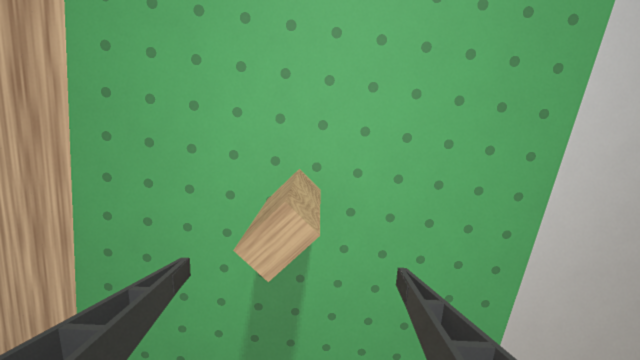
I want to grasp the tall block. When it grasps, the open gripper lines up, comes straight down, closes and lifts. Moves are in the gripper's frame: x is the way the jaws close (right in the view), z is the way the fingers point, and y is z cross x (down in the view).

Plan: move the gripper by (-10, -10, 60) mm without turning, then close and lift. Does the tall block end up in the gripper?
Yes

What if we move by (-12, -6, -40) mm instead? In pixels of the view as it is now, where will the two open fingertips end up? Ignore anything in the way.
(104, 307) and (394, 320)

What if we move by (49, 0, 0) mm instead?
(288, 271) and (493, 280)

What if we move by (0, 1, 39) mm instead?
(218, 236) and (380, 243)

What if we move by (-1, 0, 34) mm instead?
(214, 238) and (381, 246)
